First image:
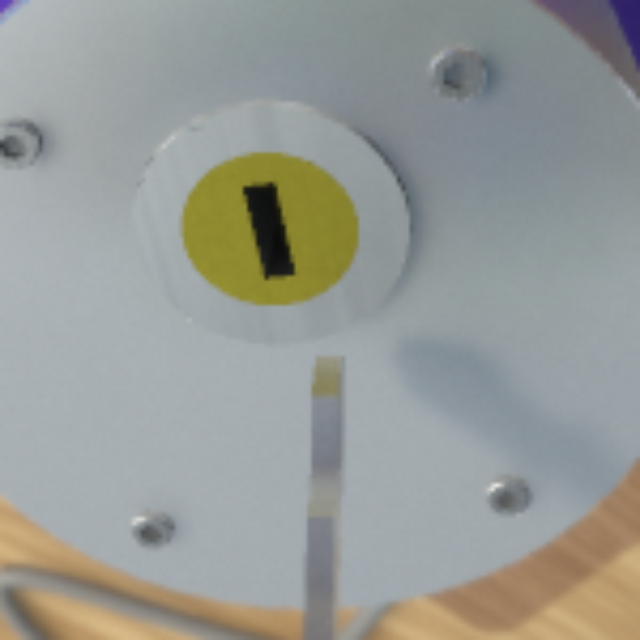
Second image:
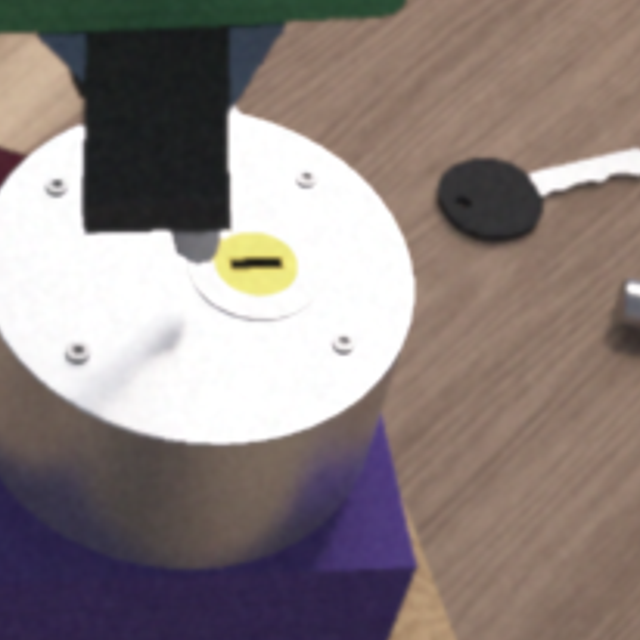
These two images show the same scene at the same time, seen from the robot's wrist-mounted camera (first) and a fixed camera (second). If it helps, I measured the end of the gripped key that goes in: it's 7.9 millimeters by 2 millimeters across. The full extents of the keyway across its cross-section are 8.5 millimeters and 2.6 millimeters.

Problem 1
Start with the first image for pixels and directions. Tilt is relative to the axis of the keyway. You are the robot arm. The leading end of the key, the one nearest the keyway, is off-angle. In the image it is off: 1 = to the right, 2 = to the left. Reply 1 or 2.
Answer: 2

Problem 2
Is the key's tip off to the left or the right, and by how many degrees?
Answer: The left, 4°

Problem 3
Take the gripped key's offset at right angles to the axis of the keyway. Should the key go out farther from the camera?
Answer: No

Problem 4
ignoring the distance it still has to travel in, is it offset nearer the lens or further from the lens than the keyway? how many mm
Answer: further from the lens, 8 mm

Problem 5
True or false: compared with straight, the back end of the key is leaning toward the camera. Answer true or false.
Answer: false
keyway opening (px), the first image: (269, 231)
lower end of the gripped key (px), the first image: (330, 365)
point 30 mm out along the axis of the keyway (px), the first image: (213, 466)
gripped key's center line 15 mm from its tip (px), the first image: (324, 520)
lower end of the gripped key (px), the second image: (202, 259)
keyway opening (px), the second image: (256, 263)
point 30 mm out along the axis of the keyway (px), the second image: (285, 134)
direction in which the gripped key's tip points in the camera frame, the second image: [0.22, 0.60, 0.77]
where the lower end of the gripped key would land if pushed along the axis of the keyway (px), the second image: (198, 282)
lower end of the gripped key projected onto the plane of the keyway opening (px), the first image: (335, 328)
